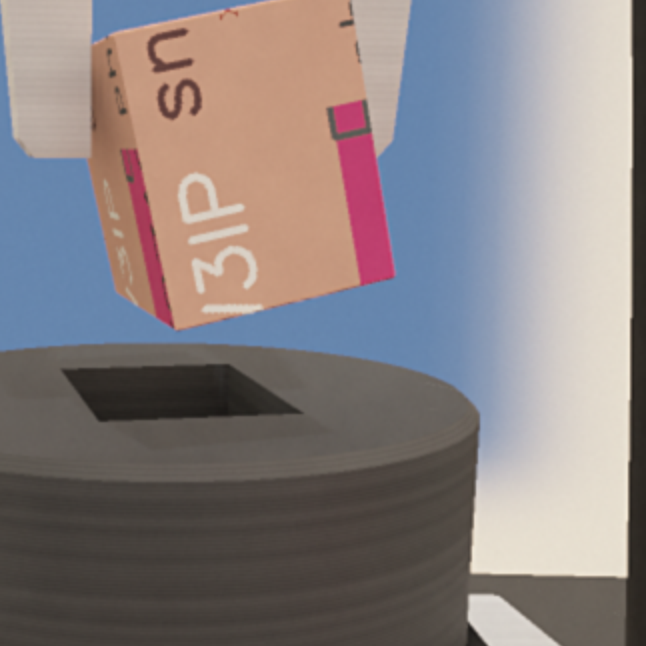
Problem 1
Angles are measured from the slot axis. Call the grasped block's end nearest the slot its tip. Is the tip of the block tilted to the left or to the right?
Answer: The tip is tilted to the right.
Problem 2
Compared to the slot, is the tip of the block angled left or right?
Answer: Right.
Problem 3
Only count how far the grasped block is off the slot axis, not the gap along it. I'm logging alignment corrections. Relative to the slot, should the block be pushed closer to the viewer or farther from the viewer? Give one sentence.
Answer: It should be pushed farther from the viewer.
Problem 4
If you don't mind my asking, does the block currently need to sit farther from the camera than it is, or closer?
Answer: farther
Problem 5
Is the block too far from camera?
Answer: No
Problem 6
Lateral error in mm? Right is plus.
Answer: 6.5 mm
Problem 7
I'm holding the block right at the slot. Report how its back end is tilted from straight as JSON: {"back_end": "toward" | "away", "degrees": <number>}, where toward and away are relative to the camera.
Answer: {"back_end": "toward", "degrees": 3}
